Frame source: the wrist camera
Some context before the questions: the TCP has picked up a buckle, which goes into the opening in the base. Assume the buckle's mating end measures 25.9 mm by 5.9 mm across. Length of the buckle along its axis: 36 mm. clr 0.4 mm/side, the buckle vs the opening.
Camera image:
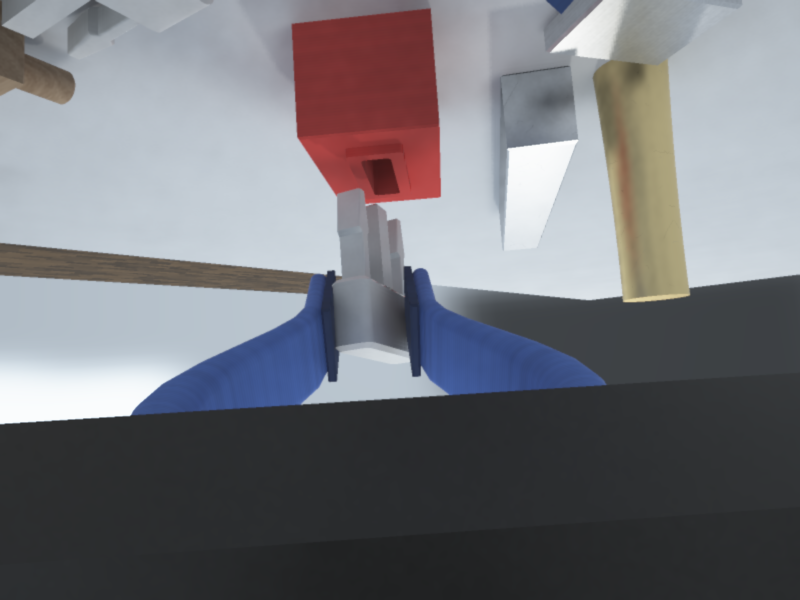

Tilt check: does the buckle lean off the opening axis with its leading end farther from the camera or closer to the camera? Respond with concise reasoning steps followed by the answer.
If it were straight, the buckle would be seen about 75° from end-on
It's seen about 67° from end-on
Its rear end leans 75 - 67 = 8° closer to the camera, so its leading end points farther from the camera
Answer: Farther
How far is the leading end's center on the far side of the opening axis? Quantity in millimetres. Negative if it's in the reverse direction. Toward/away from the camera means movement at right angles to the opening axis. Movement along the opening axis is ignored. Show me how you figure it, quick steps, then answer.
Leading end at [370, 208], opening at [382, 178]
Gap along the axis ≈ 7.2 mm
Pushed straight in, it lands at [368, 179]
Its miss has a component of 0.2 px farther from the camera
Scale that way ≈ 1.33 px/mm
Offset = 0.2 / 1.33 = 0.2 mm
Answer: 0.2
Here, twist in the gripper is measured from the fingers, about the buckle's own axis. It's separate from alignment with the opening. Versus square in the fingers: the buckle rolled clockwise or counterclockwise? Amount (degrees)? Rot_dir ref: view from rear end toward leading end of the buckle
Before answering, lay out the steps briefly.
Across its leading end, its midline runs from [359, 211] to [381, 205]
Square in the fingers, that would run from [358, 209] to [383, 207]
So it's rolled about 24° counterclockwise
Answer: Counterclockwise, 24°
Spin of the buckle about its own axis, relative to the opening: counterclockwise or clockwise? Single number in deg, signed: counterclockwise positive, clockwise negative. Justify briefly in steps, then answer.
Across its leading end, its midline runs from [359, 211] to [381, 205]
Matched to the opening, that would run from [358, 210] to [382, 207]
So it's rolled about 18° counterclockwise
Answer: 18
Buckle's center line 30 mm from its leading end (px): [380, 331]
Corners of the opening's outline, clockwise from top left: [360, 160], [390, 158], [400, 193], [374, 195]
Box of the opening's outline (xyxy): [360, 158, 400, 195]
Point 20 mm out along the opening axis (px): [387, 260]
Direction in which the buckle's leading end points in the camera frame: [-0.08, -0.97, 0.24]
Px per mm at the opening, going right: 4.1
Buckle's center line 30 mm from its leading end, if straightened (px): [378, 333]
